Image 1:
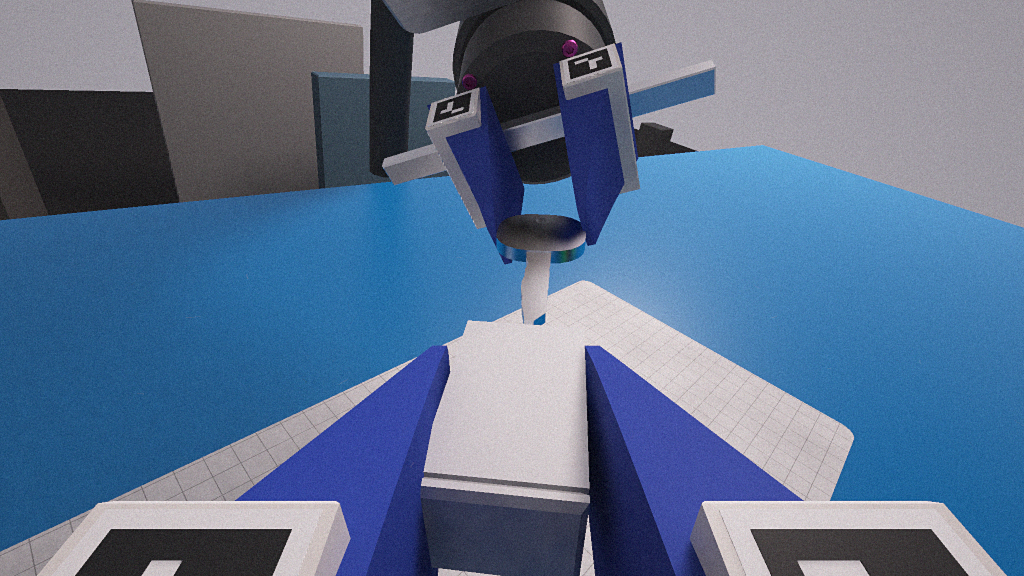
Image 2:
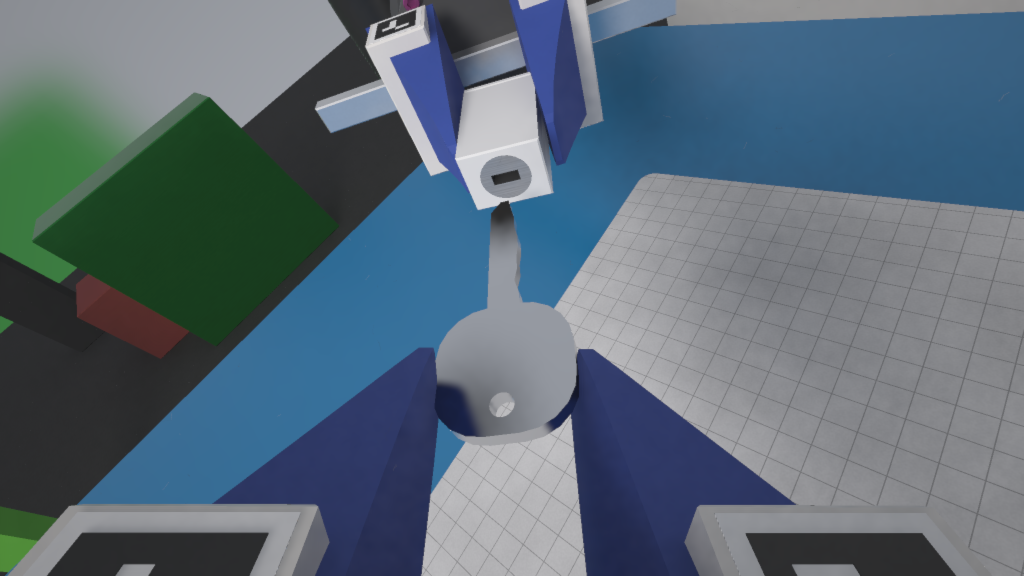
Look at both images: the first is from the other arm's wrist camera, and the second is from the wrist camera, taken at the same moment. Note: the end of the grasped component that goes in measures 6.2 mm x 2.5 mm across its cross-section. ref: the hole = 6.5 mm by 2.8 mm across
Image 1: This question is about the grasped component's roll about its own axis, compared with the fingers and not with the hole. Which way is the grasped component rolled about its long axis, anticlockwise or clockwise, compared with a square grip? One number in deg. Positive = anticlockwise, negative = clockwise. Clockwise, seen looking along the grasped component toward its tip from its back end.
17
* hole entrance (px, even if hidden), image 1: (524, 359)
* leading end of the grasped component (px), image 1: (528, 325)
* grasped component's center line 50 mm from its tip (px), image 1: (542, 224)
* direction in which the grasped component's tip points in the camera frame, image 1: [-0.11, 0.51, -0.85]
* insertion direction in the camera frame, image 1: [-0.11, 0.51, -0.85]
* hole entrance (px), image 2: (505, 177)
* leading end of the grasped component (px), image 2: (506, 205)
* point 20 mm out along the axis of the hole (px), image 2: (505, 236)
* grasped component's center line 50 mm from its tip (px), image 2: (505, 420)
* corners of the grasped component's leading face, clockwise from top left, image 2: (500, 202), (508, 200), (511, 208), (503, 210)
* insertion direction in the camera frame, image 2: [0.00, -0.77, 0.64]
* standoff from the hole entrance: 10.2 mm
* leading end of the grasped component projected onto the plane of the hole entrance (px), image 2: (506, 177)
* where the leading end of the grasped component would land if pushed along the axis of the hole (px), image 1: (524, 359)
